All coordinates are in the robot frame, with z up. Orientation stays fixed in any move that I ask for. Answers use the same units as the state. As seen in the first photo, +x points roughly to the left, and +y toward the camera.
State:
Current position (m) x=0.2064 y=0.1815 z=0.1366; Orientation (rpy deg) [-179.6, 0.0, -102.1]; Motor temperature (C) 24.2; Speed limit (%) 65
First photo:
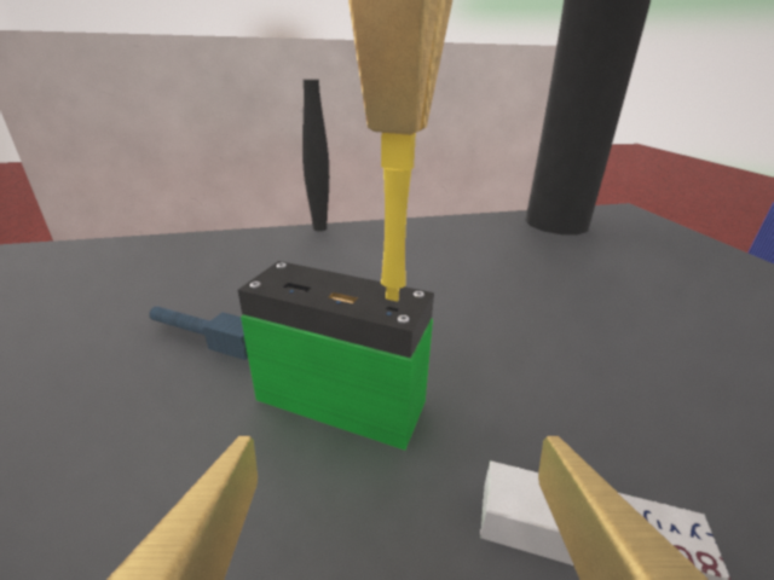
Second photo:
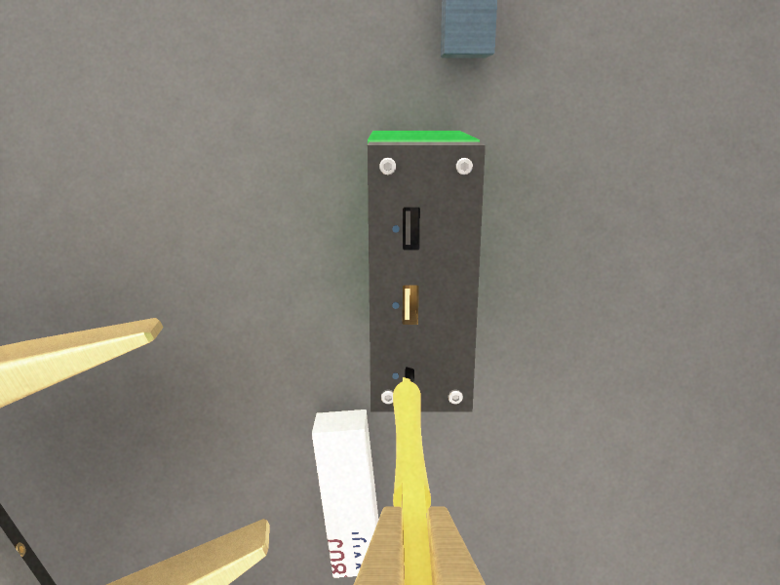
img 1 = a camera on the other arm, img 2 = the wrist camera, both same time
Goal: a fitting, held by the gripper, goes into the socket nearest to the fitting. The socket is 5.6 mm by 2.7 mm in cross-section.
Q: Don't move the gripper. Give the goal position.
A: x=0.2064 y=0.1815 z=0.1366
